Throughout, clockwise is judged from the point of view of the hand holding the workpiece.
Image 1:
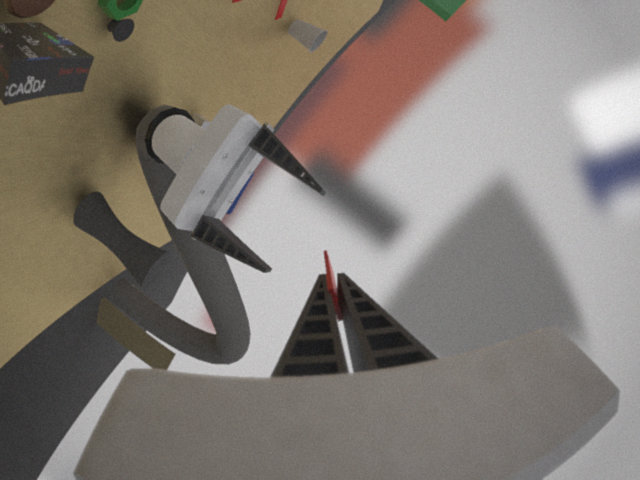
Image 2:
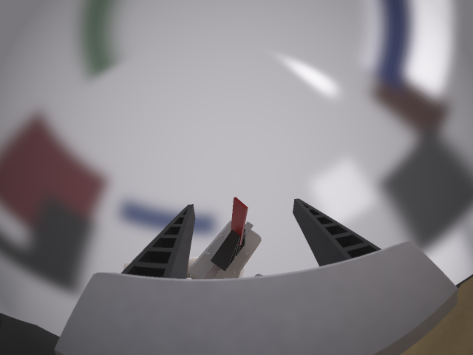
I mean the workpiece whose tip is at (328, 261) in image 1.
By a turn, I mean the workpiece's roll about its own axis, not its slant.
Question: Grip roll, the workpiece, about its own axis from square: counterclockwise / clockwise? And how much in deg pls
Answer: Counterclockwise, 15°
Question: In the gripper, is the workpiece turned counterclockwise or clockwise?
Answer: Counterclockwise
